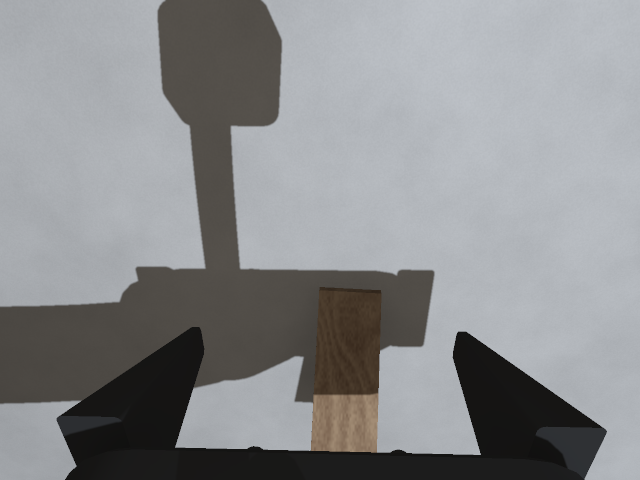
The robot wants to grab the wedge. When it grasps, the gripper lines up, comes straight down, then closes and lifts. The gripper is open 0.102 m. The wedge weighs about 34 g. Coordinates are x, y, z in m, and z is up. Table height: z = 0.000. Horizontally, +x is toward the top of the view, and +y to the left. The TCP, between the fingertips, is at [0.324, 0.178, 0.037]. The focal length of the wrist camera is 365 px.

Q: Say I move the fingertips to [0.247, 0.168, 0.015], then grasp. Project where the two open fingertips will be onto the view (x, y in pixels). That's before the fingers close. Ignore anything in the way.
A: [252, 423] and [439, 427]

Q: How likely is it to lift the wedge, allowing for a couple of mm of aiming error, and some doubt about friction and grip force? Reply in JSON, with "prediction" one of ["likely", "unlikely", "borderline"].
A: {"prediction": "likely"}

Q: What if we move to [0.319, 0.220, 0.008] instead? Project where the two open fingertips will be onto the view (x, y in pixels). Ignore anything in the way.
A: [138, 306] and [347, 309]

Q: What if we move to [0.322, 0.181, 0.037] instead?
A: [196, 342] and [446, 346]

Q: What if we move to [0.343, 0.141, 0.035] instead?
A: [292, 300] and [559, 304]

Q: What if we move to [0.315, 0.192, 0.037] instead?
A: [173, 356] and [417, 360]

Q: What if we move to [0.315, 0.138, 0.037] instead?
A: [301, 359] and [550, 363]

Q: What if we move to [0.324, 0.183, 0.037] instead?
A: [190, 339] and [442, 344]

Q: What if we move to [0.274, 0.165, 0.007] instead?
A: [257, 375] and [448, 379]
